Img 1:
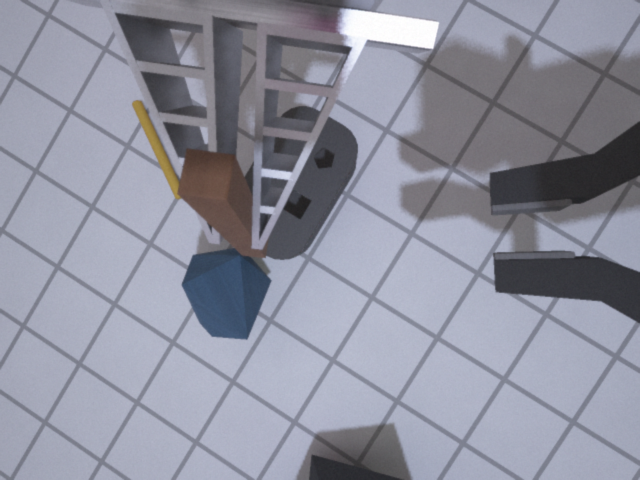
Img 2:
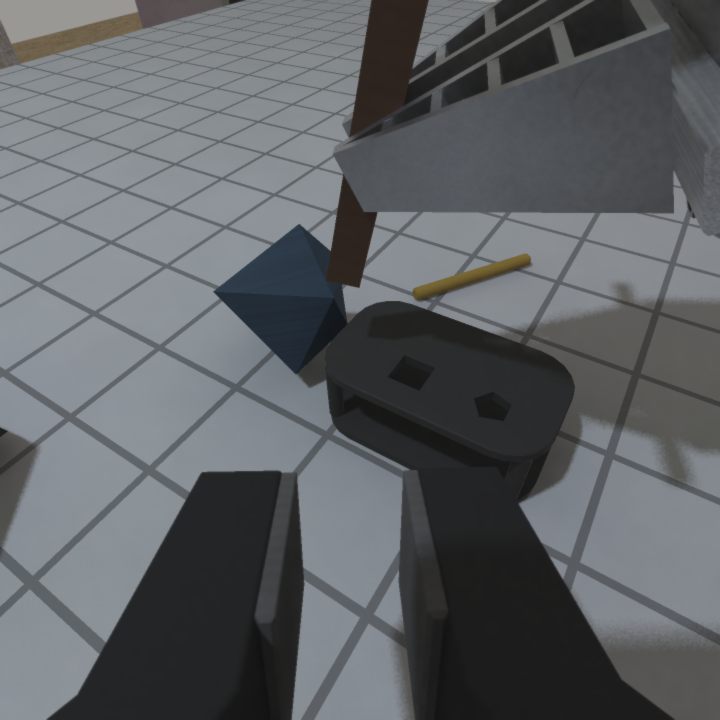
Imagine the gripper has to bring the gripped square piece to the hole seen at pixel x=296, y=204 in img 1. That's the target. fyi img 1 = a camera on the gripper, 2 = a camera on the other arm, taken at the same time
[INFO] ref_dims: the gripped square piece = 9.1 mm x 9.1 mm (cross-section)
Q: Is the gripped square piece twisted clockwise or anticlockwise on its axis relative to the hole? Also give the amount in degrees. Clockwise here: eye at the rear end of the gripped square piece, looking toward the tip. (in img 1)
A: anticlockwise, 24.5 degrees
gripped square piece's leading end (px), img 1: [255, 245]
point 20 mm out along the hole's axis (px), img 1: [289, 199]
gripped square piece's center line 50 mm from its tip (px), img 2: [383, 85]
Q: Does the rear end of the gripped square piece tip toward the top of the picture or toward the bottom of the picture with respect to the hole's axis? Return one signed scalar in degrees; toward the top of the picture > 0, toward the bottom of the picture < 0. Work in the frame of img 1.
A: +11.2
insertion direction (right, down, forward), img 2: [0.02, 0.70, 0.72]
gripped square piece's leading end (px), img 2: [345, 273]
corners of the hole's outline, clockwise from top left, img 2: [404, 355], [435, 367], [419, 390], [387, 376]
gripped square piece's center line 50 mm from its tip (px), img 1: [231, 210]
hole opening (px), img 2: [411, 372]
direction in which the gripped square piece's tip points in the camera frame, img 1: [-0.05, 0.19, 0.98]
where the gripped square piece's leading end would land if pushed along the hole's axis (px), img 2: [348, 343]
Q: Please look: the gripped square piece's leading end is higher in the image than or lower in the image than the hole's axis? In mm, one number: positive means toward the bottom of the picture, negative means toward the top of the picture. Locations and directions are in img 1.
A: +18.8
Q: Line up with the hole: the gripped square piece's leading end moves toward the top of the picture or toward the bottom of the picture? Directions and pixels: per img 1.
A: up
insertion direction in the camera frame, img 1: [0.07, 0.00, 1.00]
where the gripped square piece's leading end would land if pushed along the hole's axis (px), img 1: [270, 244]
